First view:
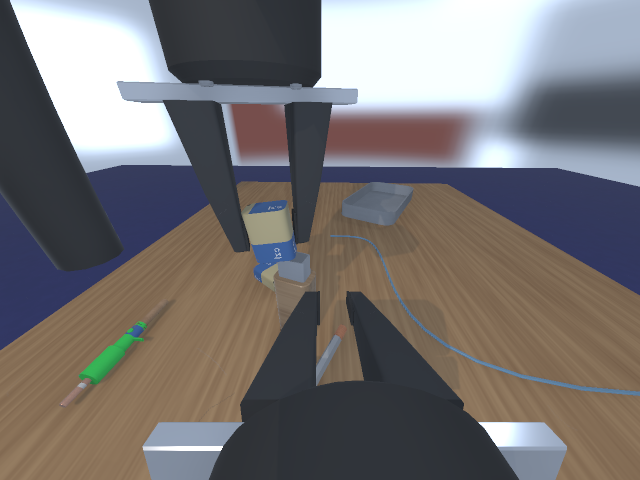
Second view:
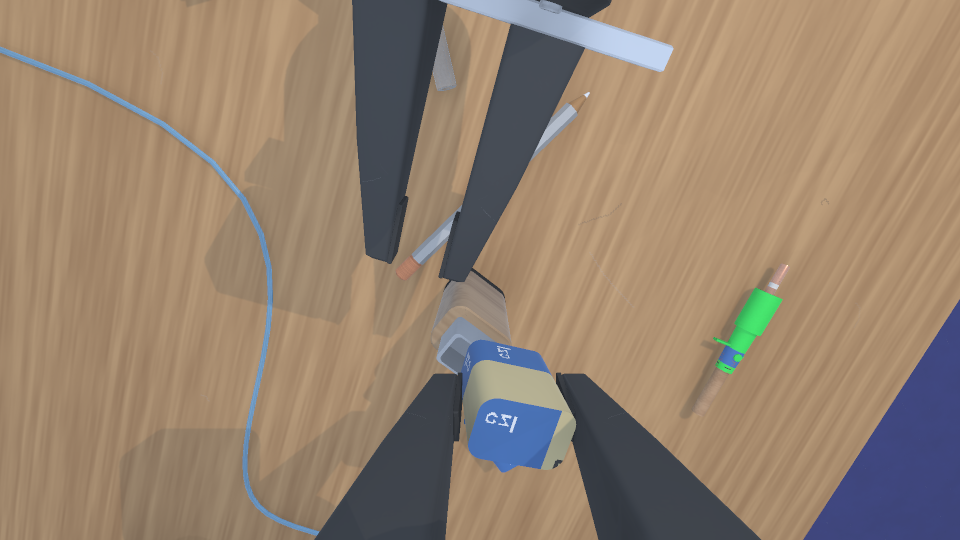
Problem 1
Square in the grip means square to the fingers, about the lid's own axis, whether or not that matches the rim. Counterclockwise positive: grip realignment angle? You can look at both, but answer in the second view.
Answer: +16°
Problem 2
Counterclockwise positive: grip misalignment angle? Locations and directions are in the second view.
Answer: -16°
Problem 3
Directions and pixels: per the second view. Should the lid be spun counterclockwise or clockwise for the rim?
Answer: Clockwise
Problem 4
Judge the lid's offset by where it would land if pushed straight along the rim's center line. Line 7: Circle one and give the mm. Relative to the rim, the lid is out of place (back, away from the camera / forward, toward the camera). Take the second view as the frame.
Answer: Back, away from the camera, 1.0 mm
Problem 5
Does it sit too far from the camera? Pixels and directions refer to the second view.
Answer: Yes.
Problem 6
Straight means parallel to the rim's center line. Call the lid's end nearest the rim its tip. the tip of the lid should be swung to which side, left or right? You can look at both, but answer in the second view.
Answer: right
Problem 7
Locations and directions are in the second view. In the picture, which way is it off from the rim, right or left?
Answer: right
